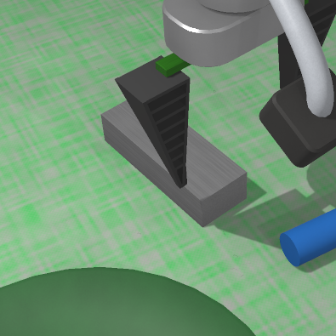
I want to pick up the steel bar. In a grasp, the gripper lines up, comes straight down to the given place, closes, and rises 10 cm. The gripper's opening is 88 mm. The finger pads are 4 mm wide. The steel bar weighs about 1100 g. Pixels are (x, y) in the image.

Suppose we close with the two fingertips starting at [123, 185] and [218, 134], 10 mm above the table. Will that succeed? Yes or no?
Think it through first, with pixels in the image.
Way in: clear.
The fingers overlap it by 18 mm from their tips.
Width at the pads: 42 mm
Once gripped, the pads press on it head-on.
Weight: about 1100 g
Center of mass: [171, 155], 0 mm horizontally from the middle of where it's gripped
The pads can hold that.
Answer: Yes
